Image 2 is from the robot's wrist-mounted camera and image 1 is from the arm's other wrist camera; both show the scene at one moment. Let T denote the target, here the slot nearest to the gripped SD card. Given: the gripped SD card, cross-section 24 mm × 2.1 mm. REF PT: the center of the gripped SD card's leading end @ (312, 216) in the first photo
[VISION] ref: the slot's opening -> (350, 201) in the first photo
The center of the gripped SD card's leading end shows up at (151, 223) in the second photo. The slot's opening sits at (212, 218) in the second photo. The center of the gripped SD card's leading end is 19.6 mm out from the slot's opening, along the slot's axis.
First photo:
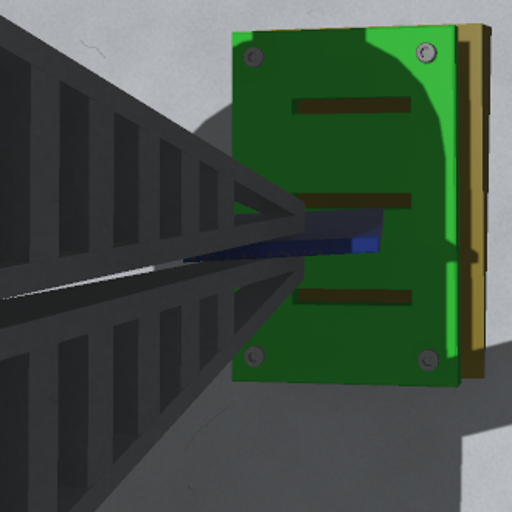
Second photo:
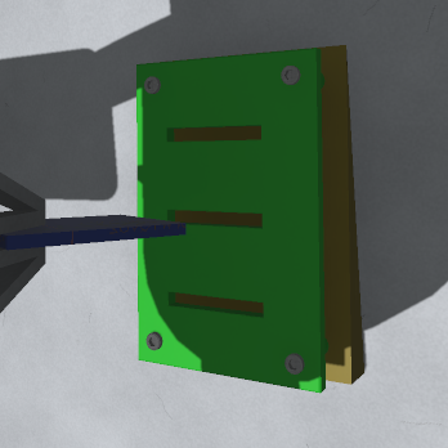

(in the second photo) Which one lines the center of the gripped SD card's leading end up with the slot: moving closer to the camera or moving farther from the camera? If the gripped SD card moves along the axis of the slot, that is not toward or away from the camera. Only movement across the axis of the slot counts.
Closer
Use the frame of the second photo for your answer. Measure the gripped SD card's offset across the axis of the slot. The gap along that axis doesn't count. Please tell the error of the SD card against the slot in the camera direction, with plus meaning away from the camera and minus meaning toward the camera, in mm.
+2 mm
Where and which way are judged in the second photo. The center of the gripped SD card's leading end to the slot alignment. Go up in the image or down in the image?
Down
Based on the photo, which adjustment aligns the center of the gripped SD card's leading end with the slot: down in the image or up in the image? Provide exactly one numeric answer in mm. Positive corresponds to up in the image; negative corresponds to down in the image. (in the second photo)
-1
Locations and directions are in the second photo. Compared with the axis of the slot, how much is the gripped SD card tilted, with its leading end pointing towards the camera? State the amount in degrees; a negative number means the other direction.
20
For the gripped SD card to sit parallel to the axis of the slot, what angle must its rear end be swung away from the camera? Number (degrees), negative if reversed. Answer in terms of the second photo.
-20
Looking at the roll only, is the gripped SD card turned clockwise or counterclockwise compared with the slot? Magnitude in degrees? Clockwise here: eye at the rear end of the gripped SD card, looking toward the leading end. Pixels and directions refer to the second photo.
0°
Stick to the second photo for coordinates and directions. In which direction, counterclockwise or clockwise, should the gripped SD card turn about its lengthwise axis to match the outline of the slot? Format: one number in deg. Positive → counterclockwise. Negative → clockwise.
0
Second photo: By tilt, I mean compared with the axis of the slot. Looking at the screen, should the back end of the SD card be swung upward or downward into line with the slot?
downward
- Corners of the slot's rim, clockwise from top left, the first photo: (291, 193), (410, 193), (410, 208), (291, 209)
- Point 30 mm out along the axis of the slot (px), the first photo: (269, 217)
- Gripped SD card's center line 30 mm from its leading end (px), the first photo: (286, 246)
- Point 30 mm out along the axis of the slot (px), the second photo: (123, 236)
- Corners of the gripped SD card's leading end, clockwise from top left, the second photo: (121, 214), (186, 223), (186, 234), (121, 224)
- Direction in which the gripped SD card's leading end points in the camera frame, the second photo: [0.73, 0.04, 0.68]
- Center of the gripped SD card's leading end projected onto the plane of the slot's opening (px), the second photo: (205, 213)
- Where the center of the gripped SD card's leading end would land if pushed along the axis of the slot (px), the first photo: (359, 206)
